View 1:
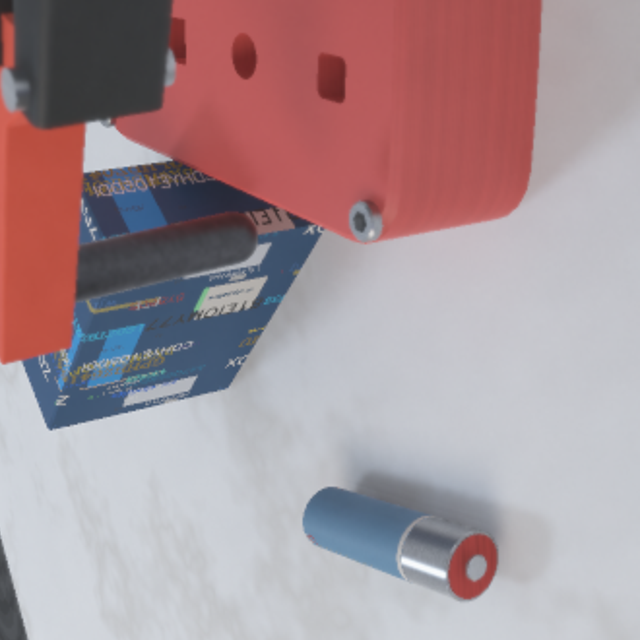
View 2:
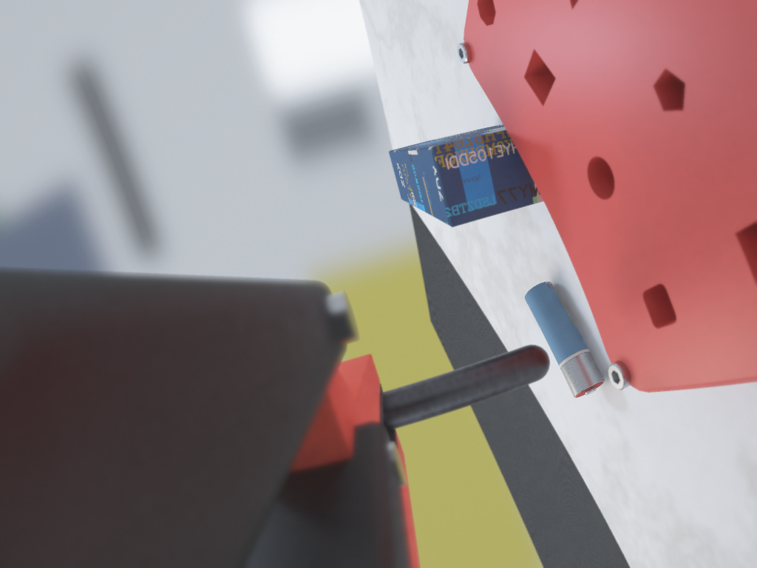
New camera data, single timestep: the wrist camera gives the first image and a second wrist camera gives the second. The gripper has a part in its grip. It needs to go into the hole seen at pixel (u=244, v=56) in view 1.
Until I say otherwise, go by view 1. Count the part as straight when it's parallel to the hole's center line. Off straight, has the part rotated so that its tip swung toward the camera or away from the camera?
Toward the camera

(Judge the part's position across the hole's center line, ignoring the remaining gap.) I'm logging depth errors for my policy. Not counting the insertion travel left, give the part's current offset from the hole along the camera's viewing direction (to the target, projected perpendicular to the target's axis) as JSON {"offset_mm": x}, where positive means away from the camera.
{"offset_mm": -20.8}

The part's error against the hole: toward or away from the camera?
Toward

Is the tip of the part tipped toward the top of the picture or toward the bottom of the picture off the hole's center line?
Up

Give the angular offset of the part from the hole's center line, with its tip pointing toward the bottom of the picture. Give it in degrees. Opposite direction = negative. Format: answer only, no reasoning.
-3

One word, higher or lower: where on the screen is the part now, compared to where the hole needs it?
lower
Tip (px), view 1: (254, 233)
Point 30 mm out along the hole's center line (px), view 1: (95, 69)
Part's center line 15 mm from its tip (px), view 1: (171, 252)
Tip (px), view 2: (547, 357)
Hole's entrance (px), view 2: (600, 178)
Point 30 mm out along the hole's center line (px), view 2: (463, 215)
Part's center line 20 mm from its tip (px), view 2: (464, 387)
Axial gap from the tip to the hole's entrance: 1.54 cm
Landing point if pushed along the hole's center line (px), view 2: (602, 333)
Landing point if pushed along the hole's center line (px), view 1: (330, 220)
